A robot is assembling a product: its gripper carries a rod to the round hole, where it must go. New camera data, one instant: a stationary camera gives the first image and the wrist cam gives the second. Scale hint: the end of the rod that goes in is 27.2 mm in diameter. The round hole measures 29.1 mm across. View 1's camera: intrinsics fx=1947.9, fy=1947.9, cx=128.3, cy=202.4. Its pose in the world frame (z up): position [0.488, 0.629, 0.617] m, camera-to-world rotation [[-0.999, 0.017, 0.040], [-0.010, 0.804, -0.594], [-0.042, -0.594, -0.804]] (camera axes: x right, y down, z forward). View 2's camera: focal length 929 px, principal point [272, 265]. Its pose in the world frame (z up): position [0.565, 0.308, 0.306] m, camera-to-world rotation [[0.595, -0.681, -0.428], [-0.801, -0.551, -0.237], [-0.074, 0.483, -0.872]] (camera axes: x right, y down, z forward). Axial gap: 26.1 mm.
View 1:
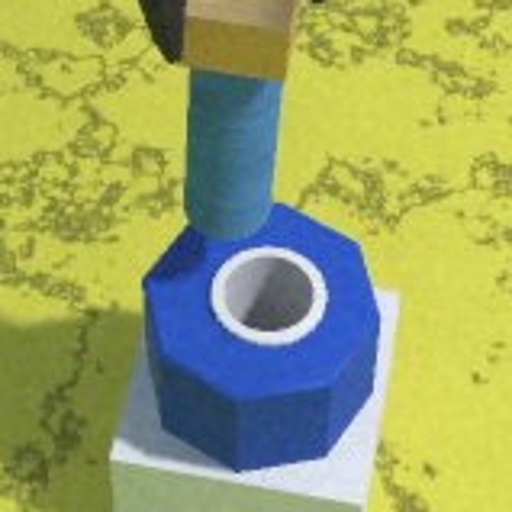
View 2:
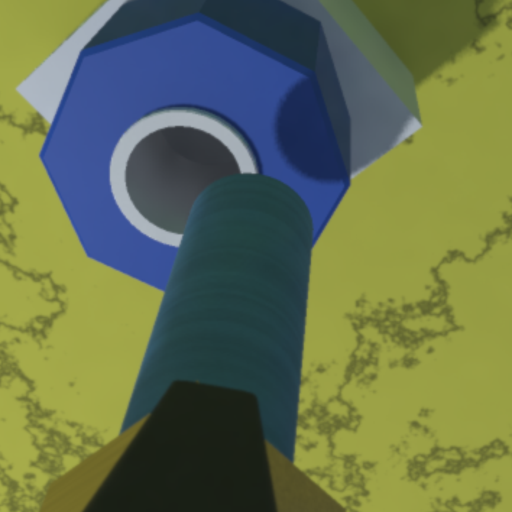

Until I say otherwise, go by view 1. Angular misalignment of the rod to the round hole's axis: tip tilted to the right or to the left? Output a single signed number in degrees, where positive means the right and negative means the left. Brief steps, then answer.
Tip at [226, 209]
50 mm back along its center line: [234, 104]
If it were straight, that would be at [226, 108]
The difference has a component of 7.9 px to the right
At about 3.42 px/mm, that's 7.9 / 3.42 = 2.3 mm
Its back end leans asin(2.3 / 50) = 3° that way, so its tip points to the left
Answer: -3
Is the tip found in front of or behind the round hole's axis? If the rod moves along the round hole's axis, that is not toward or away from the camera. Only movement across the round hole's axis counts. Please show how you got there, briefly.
View 1: tip at [226, 209], round hole at [268, 293]
View 2: tip at [251, 224], round hole at [183, 182]
Let g be the gap along the axis, d the offset away from view 1's camera, and s the offset to the right in view 1
s ≈ -13.6 mm
In view 1 it looks 25.8 mm out along the axis: 0.56 g + 0.83 d + 0.02 s = 25.8
In view 2 it looks 17.1 mm across the axis (right is positive): 0.96 d - 0.29 s = 17.1
Solving: g = 26.2 mm, d = 13.7 mm
Answer: behind
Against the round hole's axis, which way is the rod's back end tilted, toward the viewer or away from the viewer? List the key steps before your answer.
If it were straight, the rod would be seen about 36° from end-on
It's seen about 38° from end-on
Its back end leans 38 - 36 = 2° away from the viewer, so its tip points toward the viewer
Answer: away
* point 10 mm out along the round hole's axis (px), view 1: [269, 275]
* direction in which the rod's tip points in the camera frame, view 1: [-0.01, 0.62, 0.79]
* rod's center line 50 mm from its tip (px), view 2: [223, 367]
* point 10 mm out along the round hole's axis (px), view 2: [176, 199]
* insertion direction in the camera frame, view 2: [0.07, -0.48, 0.87]
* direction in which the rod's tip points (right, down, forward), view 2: [0.08, -0.53, 0.84]
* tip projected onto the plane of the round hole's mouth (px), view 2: [261, 177]
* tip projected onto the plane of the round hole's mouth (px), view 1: [226, 257]
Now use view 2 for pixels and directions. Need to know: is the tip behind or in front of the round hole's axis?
in front
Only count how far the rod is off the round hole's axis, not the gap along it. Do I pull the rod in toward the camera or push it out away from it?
Push it out away from the camera, 7.4 mm.
